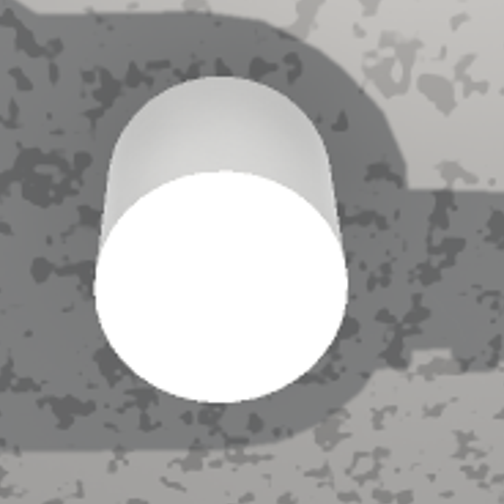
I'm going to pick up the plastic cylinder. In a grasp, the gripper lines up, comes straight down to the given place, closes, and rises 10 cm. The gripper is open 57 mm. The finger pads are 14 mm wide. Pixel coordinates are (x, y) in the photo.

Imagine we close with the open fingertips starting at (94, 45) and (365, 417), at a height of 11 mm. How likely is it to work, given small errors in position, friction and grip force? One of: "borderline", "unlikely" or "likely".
likely
